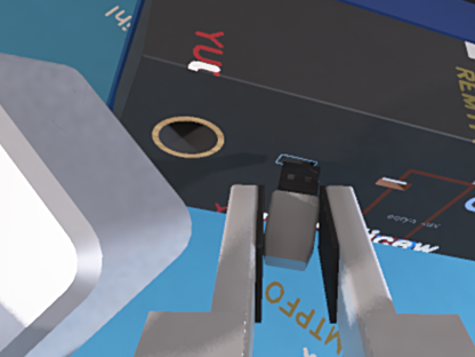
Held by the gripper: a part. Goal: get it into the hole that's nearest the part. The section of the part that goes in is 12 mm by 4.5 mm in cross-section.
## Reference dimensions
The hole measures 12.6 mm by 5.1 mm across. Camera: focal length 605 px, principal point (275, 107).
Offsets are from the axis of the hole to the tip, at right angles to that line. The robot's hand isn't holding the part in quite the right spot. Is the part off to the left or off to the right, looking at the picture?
It's off to the right.
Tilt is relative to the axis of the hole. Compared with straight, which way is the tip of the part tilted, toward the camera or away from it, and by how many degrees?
Away from the camera, 5°
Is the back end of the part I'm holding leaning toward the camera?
Yes.
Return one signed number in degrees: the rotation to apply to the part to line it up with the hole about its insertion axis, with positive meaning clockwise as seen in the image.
21
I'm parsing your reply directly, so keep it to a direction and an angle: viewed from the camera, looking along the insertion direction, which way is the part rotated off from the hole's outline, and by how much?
counterclockwise 21°
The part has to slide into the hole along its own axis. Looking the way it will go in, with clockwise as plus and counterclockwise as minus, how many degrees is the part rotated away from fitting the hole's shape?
-21°
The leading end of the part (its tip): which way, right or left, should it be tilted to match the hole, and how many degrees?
Left, 9°
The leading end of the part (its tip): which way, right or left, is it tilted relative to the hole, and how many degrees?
Right, 9°
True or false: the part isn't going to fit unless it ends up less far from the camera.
False
